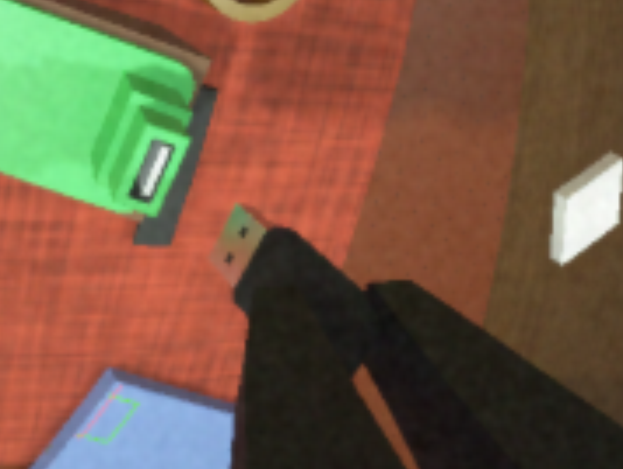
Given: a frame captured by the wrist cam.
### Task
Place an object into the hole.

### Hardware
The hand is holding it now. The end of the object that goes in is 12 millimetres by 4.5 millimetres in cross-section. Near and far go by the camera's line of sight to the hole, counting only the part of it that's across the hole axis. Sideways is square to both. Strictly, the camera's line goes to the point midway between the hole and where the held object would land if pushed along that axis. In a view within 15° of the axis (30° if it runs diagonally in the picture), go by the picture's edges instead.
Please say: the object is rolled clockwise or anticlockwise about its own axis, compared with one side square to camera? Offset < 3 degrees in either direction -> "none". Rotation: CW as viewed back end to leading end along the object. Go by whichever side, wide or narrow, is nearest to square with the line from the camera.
Anticlockwise
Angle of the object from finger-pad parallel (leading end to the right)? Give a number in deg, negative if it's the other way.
-18
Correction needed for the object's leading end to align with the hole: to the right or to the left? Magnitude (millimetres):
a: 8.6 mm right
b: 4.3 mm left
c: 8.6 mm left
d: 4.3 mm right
c
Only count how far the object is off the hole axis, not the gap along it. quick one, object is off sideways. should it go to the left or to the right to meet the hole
to the left
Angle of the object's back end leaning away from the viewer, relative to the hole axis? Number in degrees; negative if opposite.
13
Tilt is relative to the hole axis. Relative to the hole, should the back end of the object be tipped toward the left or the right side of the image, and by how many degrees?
Toward the left side, 13 degrees
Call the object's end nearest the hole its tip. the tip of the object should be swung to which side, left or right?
right
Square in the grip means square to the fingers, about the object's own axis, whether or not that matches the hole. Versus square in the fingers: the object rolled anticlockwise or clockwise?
Clockwise
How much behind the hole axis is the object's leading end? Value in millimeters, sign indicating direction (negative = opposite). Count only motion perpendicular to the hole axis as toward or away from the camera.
15.6
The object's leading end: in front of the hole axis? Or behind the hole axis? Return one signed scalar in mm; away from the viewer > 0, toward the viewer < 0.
15.6
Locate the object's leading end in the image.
[230, 232]
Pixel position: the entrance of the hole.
[151, 171]
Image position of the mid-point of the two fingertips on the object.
[325, 315]
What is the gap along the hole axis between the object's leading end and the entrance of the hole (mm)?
4.7 mm
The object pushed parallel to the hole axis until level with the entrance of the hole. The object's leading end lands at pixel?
[225, 222]
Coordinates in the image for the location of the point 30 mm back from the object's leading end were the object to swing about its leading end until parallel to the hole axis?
[271, 314]
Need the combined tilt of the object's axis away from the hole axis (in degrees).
18 degrees
